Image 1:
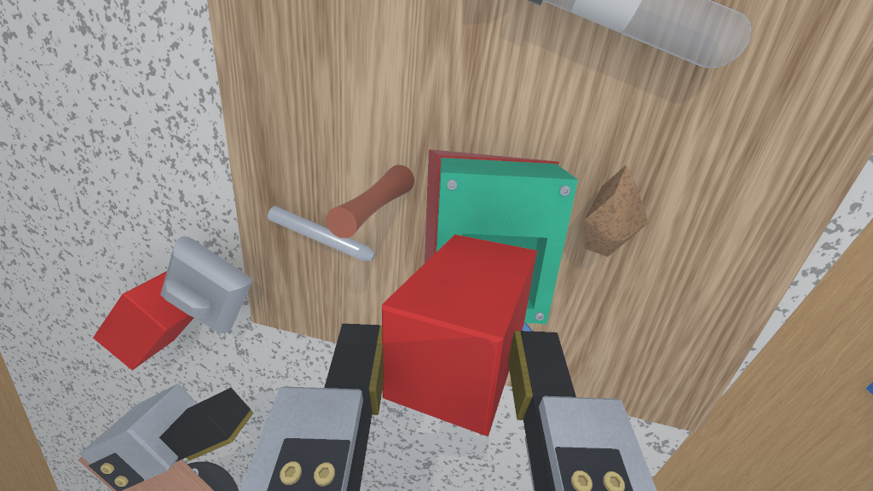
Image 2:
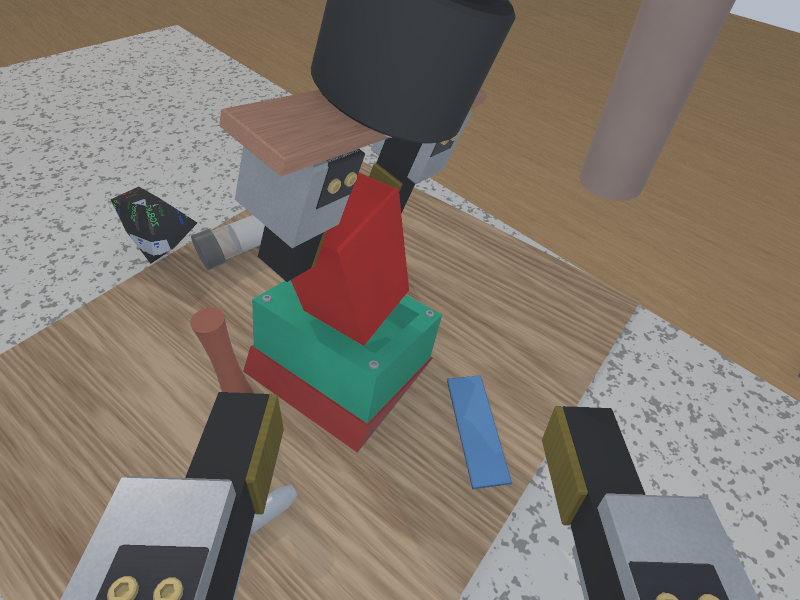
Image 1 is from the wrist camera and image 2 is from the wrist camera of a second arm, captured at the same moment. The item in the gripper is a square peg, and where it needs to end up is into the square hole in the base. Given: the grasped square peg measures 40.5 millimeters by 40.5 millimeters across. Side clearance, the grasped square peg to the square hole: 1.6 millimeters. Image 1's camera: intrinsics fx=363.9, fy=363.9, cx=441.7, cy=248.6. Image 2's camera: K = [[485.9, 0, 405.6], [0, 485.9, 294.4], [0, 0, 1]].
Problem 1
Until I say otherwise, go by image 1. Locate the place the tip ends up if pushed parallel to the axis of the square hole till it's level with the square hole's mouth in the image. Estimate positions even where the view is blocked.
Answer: (487, 267)
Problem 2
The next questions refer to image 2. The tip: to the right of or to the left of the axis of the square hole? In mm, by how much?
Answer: 6.3 mm left
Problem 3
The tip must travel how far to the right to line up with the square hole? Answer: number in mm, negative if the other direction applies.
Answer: 6.3
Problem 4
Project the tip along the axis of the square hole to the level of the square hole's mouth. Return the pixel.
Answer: (354, 317)
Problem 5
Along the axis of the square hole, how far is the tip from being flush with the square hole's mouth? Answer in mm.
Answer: 11.5 mm
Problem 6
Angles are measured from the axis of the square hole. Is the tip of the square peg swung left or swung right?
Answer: It's swung right.
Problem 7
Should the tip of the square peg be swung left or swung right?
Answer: It should be swung left.
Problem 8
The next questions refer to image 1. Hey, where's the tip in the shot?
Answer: (490, 278)
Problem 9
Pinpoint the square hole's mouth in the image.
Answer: (500, 273)
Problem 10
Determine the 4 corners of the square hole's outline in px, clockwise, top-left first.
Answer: (462, 233), (547, 237), (533, 308), (456, 305)
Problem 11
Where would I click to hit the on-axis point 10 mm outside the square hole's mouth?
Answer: (502, 282)
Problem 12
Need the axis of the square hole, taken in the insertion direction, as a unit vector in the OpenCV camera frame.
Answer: [0.00, -0.42, 0.91]
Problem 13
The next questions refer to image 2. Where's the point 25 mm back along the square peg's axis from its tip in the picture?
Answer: (349, 272)
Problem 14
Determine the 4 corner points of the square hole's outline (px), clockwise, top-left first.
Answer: (310, 314), (359, 280), (419, 314), (375, 353)
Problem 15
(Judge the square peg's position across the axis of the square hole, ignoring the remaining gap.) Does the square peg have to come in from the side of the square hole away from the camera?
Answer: No
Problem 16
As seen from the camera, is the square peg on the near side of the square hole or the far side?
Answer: near
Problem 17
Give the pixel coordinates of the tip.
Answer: (357, 301)
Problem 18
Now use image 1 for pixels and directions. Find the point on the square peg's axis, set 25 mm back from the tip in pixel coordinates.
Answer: (476, 302)
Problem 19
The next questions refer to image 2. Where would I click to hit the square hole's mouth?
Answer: (366, 314)
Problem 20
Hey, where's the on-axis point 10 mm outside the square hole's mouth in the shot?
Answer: (368, 300)
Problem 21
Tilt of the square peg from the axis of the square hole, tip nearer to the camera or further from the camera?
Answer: further
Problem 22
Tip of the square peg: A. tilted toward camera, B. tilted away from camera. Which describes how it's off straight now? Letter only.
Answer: B
